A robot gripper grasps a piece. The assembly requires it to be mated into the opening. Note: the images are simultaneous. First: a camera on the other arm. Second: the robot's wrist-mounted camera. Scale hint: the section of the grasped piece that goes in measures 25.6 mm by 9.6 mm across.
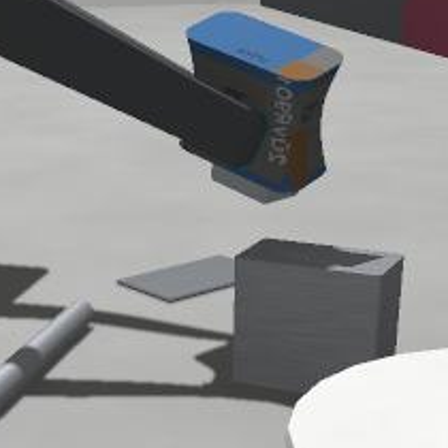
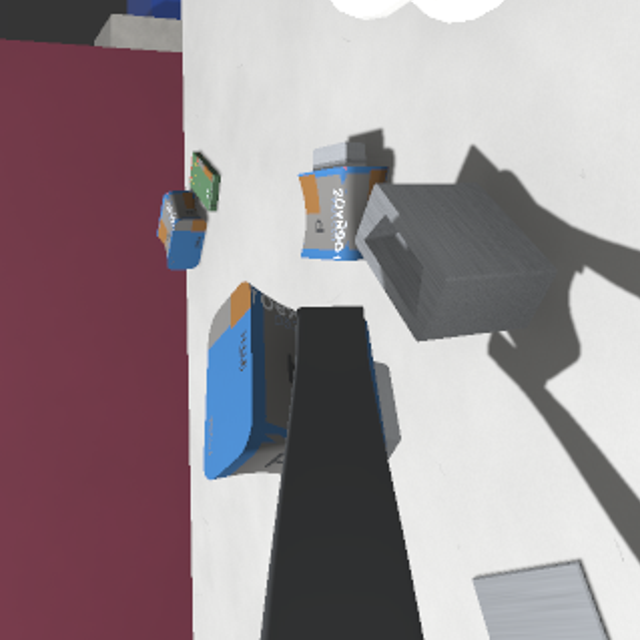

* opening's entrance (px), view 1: (319, 255)
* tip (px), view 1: (248, 185)
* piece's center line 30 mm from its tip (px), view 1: (259, 79)
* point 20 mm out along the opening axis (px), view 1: (323, 174)
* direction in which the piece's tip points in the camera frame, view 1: [-0.03, 0.70, 0.71]
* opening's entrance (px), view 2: (395, 258)
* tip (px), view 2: (383, 411)
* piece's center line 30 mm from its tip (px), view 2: (267, 383)
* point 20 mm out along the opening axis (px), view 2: (323, 263)
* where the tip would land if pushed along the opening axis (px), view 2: (422, 404)
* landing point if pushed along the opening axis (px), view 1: (247, 225)
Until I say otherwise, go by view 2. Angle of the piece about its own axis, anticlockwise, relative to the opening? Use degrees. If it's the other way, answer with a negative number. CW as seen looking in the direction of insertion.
-13
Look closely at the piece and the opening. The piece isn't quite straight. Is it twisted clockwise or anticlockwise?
clockwise
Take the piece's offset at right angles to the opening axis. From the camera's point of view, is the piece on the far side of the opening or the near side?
The near side
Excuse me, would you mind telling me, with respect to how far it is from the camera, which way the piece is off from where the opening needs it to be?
Too near the camera
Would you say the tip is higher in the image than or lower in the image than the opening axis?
lower
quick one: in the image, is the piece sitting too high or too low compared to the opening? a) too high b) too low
b
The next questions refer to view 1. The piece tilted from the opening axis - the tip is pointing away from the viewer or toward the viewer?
away
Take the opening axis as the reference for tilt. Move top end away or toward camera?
away
